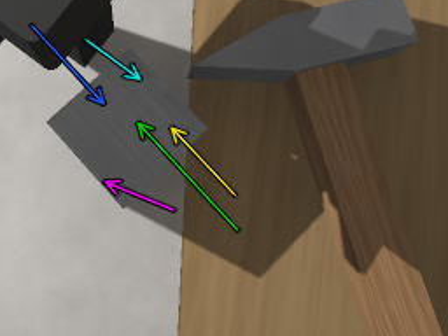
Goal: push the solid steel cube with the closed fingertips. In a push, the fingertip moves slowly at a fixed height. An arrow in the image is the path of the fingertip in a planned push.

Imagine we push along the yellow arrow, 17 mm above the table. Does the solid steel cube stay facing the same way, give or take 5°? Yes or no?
No
